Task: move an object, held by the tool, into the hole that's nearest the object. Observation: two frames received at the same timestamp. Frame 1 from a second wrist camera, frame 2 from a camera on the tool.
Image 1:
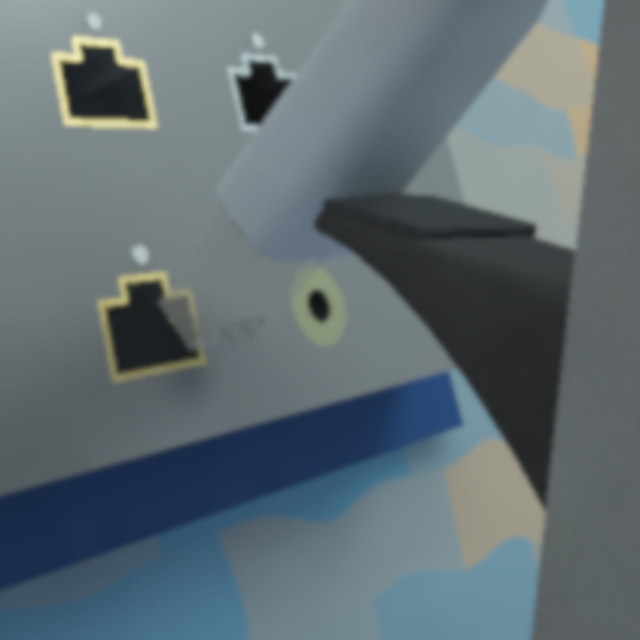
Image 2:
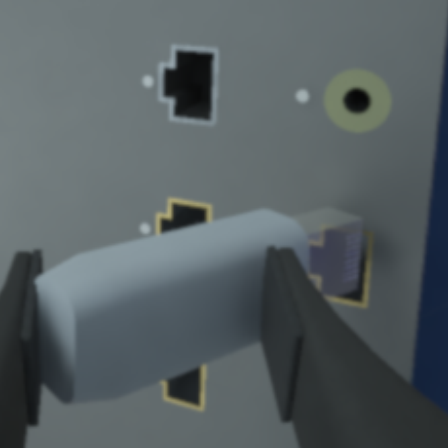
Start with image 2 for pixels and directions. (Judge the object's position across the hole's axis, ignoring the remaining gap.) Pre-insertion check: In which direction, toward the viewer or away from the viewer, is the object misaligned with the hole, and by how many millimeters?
Toward the viewer, 5 mm
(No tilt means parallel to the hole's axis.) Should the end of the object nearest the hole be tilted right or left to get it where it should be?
left
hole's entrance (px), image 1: (153, 333)
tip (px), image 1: (211, 321)
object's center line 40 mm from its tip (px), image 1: (425, 36)
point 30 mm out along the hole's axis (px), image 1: (369, 261)
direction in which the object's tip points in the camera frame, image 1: [-0.55, 0.76, 0.34]
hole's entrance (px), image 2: (343, 265)
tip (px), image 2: (343, 247)
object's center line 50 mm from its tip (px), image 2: (78, 331)
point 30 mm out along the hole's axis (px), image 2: (307, 354)
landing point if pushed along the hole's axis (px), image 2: (347, 238)
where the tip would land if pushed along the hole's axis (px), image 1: (187, 329)
